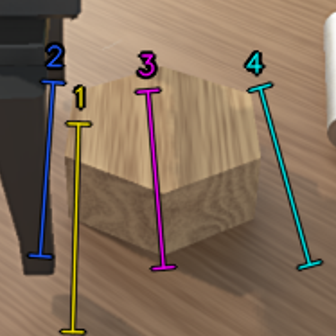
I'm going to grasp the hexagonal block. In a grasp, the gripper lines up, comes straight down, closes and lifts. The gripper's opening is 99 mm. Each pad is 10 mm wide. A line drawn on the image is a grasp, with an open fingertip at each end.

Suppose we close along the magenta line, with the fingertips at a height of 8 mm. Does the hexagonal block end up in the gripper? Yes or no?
Yes
